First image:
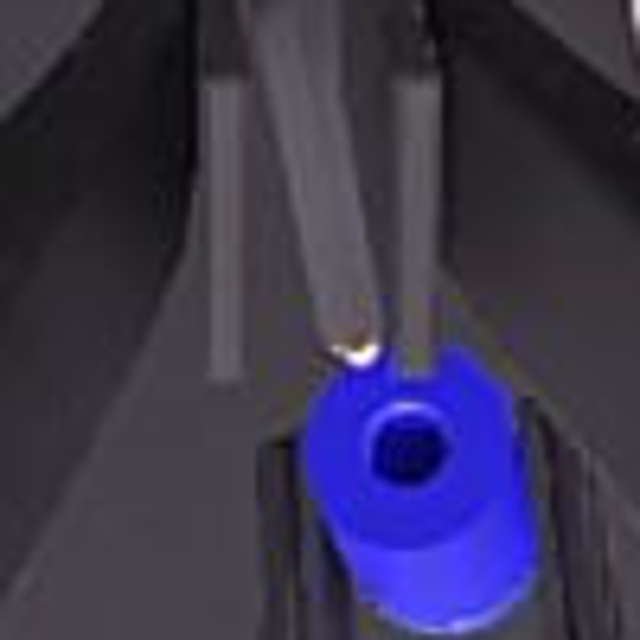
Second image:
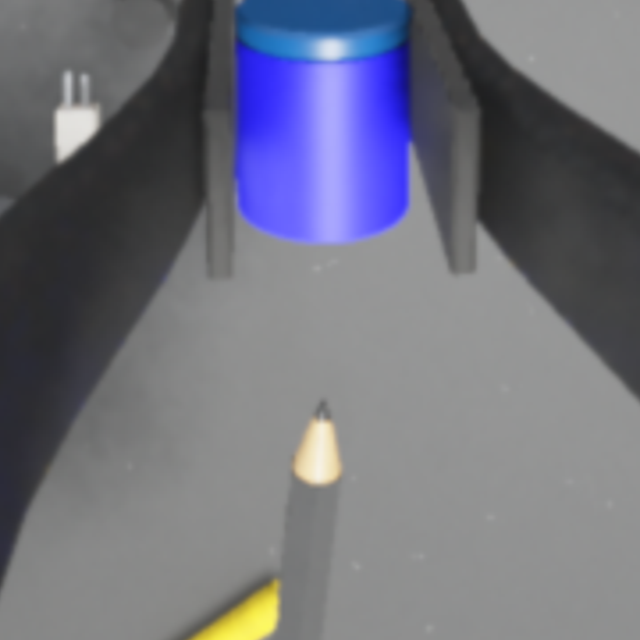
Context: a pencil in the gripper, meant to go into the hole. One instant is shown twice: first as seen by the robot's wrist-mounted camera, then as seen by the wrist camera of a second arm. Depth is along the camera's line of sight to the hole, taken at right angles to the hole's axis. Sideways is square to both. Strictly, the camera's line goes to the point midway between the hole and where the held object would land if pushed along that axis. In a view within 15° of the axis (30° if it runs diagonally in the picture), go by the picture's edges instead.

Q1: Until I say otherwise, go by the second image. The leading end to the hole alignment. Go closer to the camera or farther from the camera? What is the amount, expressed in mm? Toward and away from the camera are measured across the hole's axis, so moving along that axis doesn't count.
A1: Farther, 3 mm
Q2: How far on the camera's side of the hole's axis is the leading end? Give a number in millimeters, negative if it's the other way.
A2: +3
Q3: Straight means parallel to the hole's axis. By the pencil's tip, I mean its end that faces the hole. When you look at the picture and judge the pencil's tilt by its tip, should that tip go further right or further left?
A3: The tip should go further left.
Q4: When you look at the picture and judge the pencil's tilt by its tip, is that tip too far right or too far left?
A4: The tip is too far right.
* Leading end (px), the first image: (363, 363)
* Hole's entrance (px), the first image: (407, 444)
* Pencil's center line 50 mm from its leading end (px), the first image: (311, 78)
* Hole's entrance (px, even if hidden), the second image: (323, 199)
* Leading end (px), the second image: (323, 402)
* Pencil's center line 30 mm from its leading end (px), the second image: (301, 601)
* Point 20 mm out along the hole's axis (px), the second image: (323, 342)
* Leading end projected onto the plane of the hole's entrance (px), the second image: (323, 211)
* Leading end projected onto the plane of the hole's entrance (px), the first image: (411, 474)
